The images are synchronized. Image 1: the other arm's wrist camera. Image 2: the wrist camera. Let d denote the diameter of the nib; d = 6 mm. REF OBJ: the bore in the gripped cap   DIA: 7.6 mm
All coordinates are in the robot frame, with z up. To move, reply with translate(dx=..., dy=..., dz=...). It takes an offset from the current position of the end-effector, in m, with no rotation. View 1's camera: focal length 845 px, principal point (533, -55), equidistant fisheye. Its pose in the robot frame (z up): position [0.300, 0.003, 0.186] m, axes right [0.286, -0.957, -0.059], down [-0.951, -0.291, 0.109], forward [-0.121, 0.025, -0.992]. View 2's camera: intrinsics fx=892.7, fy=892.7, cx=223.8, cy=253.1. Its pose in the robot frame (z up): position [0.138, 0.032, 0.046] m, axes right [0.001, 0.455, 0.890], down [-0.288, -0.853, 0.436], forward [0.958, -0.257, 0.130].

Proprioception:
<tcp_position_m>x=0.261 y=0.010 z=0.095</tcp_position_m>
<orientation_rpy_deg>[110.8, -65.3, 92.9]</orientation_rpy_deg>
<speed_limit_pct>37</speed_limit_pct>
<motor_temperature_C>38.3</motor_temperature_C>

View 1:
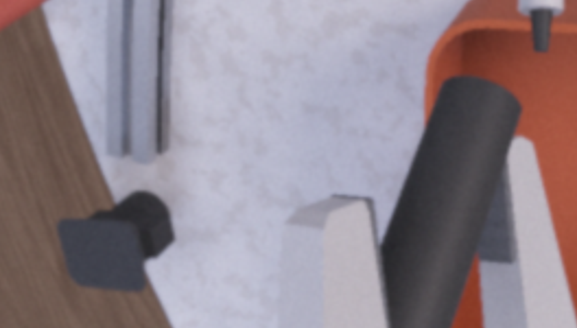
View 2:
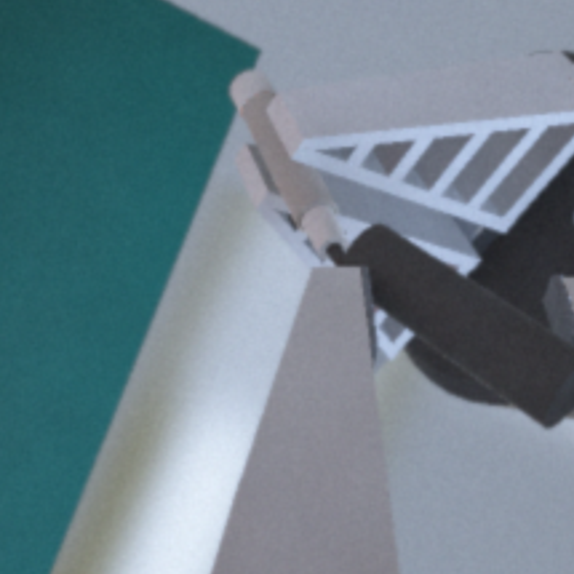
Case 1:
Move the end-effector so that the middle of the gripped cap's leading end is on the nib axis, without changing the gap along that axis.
translate(dx=0.004, dy=-0.007, dz=0.003)
